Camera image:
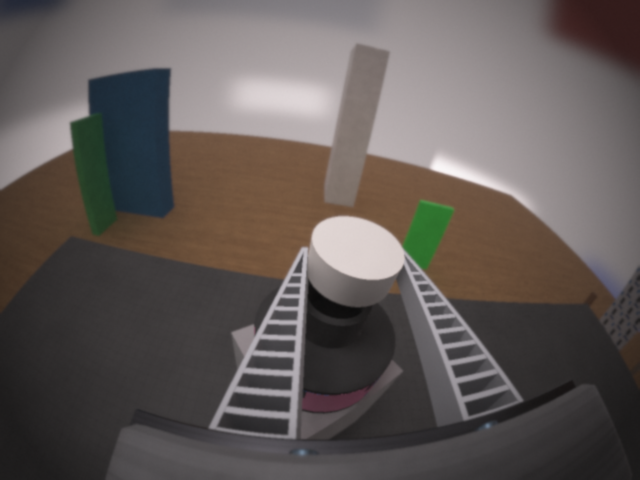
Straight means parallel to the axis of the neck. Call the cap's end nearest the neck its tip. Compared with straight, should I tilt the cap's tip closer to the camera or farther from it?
Closer to the camera.

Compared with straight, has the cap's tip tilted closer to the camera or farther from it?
Farther from the camera.

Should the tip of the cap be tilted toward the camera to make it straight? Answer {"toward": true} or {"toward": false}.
{"toward": true}

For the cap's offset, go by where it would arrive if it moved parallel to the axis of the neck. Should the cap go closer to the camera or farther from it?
Closer

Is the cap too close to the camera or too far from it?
Too far

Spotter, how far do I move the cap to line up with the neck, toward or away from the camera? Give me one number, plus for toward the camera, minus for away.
+4 mm

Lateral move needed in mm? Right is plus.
-2 mm

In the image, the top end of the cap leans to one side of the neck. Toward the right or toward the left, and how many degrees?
Toward the right, 2°

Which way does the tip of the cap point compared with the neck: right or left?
Left
